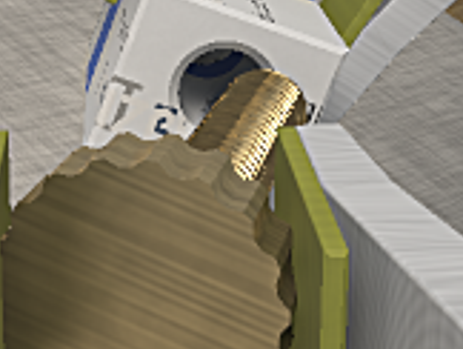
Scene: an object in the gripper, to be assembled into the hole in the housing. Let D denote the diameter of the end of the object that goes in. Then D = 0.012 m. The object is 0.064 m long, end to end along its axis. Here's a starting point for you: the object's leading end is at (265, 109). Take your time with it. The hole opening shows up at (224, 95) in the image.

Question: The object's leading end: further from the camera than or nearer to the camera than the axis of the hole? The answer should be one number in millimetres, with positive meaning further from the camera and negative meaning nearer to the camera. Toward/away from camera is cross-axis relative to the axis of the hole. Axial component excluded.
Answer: 3.2
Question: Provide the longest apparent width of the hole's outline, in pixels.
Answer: 92
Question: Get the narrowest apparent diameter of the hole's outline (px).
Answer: 87
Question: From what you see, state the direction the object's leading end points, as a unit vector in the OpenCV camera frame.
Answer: [0.28, -0.25, 0.92]
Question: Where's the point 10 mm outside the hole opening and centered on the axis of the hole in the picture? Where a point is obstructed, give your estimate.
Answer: (230, 117)
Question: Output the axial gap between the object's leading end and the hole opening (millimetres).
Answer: 1.8
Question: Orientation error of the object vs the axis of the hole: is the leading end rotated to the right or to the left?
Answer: Right
